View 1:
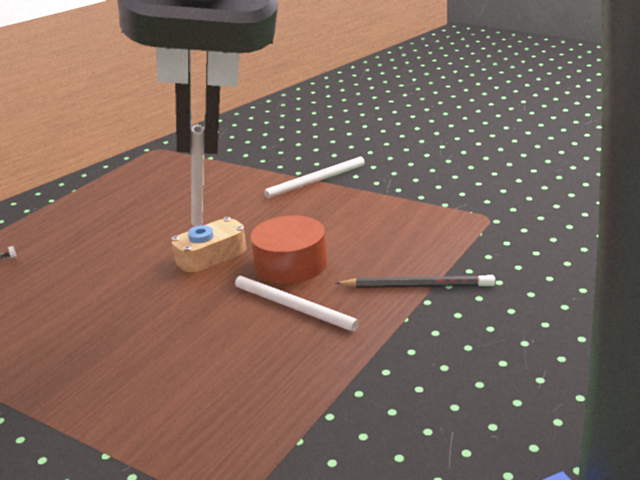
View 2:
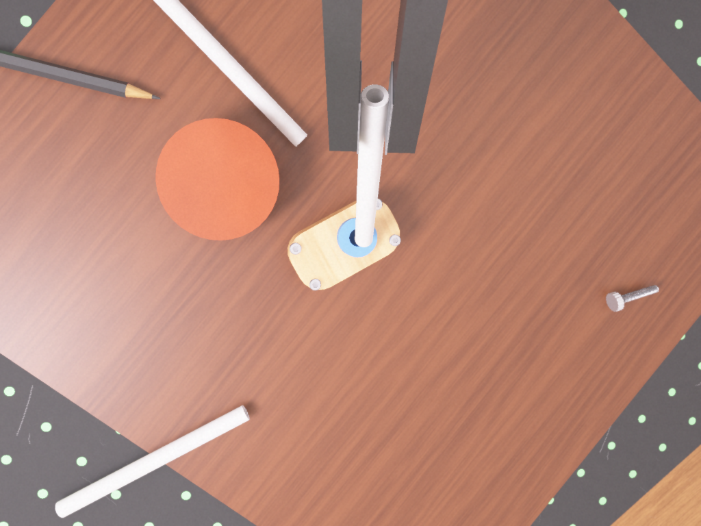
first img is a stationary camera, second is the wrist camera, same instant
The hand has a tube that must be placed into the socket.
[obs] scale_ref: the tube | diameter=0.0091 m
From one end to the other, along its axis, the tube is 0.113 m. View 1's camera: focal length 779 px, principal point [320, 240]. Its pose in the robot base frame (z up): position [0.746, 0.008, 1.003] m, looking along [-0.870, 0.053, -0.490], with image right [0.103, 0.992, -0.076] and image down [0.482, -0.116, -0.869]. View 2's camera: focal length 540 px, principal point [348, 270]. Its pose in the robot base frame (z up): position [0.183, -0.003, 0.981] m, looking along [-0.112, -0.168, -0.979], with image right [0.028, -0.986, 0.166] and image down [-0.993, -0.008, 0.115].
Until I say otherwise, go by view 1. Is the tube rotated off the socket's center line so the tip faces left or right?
Left
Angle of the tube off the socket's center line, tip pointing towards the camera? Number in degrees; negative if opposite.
-28
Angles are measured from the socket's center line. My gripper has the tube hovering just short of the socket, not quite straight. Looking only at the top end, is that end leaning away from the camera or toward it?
Toward the camera.
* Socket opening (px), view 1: [200, 231]
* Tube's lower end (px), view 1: [196, 222]
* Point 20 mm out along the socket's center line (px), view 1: [196, 209]
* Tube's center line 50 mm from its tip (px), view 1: [197, 184]
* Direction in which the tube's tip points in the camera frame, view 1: [-0.13, 0.56, 0.81]
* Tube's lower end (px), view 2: [363, 238]
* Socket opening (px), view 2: [358, 237]
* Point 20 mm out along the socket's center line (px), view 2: [365, 239]
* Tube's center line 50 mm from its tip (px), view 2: [367, 191]
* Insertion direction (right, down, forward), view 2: [-0.17, -0.11, 0.98]
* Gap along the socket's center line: 8.9 mm
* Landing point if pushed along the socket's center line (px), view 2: [360, 238]
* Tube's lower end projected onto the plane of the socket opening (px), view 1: [198, 231]
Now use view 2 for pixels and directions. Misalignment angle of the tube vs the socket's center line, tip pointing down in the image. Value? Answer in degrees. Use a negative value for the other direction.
27
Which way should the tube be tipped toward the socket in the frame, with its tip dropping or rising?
rising
